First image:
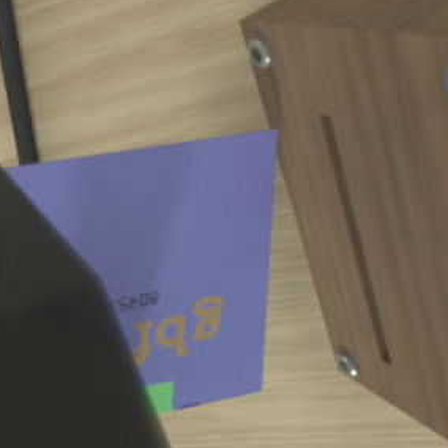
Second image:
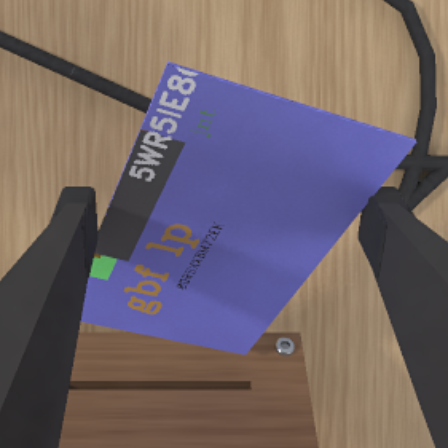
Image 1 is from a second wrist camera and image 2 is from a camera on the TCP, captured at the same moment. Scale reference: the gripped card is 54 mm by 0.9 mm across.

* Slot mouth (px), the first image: [357, 248]
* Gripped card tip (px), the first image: [268, 267]
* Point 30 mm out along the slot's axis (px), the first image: [221, 326]
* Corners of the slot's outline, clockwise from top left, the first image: [318, 113], [329, 116], [391, 366], [381, 360]
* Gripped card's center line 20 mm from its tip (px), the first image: [174, 285]
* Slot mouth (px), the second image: [154, 385]
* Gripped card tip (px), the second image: [157, 336]
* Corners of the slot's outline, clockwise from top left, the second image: [58, 380], [250, 380], [251, 389], [57, 389]
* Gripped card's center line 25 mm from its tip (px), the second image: [188, 284]
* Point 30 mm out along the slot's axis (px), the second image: [150, 327]
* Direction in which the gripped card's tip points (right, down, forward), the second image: [-0.35, 0.70, 0.63]
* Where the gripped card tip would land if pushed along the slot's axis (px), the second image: [158, 362]
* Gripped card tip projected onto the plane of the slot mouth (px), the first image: [329, 232]
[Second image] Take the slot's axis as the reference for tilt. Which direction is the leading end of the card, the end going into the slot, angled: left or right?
left
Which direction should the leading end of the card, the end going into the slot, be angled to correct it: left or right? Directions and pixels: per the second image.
right
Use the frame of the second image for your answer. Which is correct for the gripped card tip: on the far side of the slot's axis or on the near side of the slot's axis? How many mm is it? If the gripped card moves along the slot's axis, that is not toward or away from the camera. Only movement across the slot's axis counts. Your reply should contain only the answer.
Far side, 7.1 mm
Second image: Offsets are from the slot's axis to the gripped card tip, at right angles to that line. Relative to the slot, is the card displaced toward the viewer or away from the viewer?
Away from the viewer
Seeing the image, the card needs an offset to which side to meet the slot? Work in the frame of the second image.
The left
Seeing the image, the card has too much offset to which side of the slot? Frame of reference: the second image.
The right
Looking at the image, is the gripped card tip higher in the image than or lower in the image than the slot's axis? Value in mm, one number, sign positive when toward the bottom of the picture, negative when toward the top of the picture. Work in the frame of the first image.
-5.2
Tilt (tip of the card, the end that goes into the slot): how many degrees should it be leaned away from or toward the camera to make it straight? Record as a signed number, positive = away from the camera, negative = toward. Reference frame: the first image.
-11.8°
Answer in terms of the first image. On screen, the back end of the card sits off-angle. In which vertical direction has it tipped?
Up
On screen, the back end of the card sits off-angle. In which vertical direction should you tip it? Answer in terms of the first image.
Down
